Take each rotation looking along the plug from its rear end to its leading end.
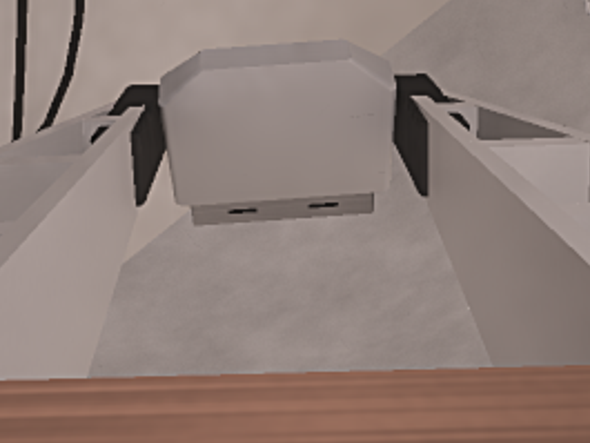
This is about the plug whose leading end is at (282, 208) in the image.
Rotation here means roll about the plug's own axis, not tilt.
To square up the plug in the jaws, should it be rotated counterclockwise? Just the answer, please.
No
